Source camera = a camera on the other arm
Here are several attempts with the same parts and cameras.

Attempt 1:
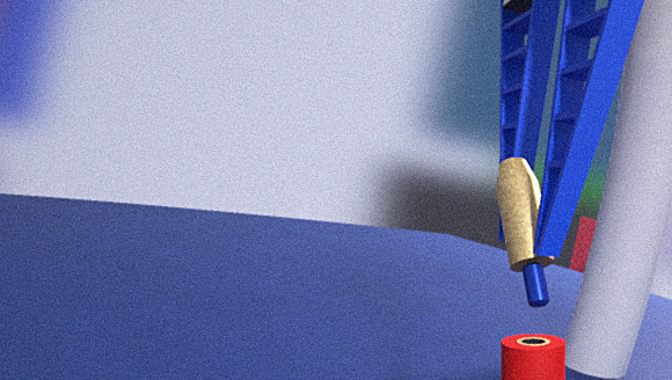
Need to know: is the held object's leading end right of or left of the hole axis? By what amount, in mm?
Right, 1.5 mm
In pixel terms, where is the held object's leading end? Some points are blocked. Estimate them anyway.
(539, 305)

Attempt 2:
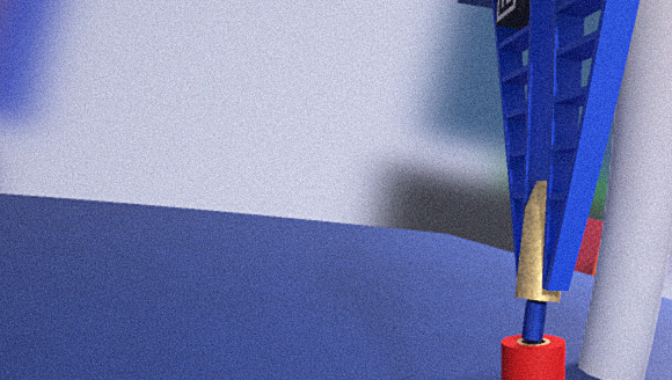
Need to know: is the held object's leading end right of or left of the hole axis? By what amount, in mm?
Left, 0.5 mm
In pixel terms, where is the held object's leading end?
(531, 342)

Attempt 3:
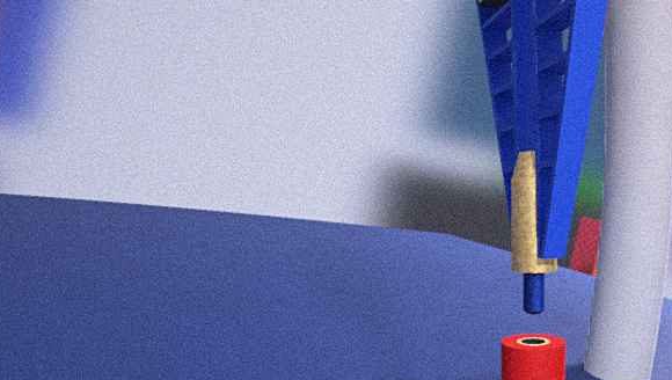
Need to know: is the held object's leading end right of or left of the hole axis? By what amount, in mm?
0.0 mm
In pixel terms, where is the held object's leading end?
(533, 312)

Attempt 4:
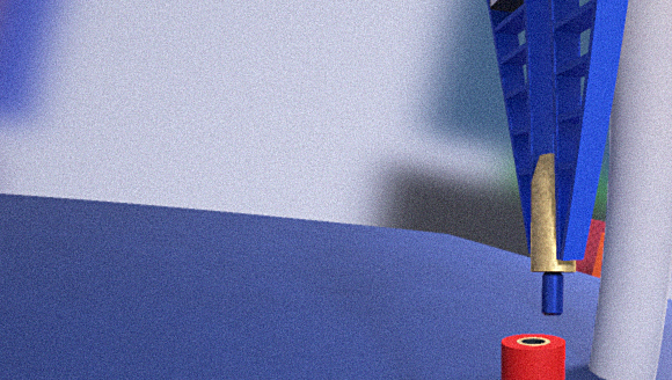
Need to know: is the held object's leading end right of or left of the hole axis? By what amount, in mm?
Right, 4.7 mm
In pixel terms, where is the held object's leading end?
(552, 315)

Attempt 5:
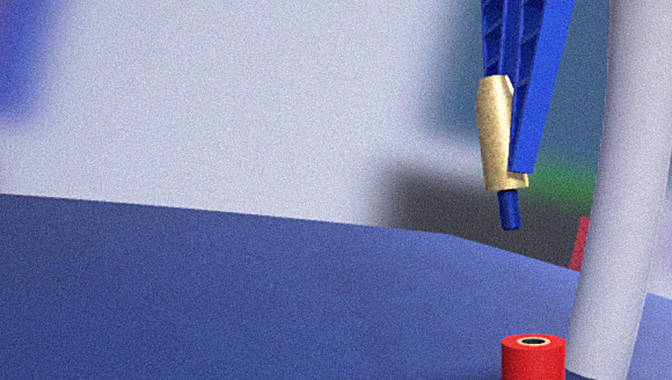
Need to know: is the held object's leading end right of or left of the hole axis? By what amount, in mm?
Left, 5.8 mm
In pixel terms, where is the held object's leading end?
(511, 229)

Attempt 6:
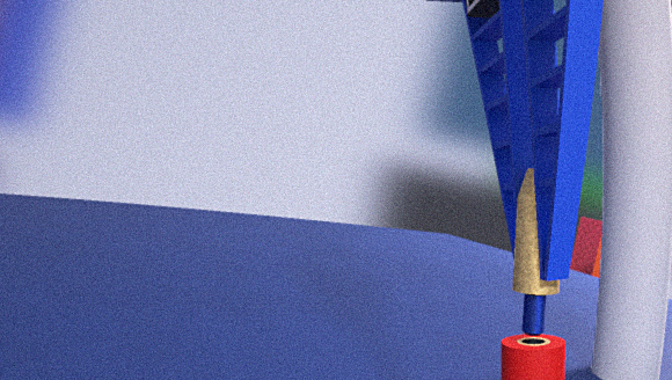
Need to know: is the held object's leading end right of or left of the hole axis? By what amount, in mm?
Left, 0.3 mm
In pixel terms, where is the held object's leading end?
(532, 334)

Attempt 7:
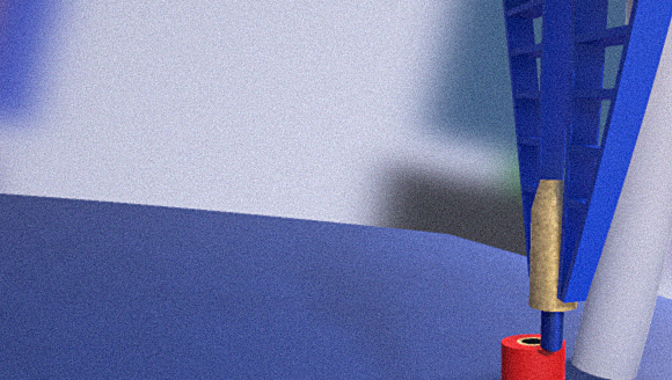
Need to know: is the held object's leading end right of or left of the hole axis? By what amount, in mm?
Right, 4.5 mm
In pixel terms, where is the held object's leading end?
(551, 349)
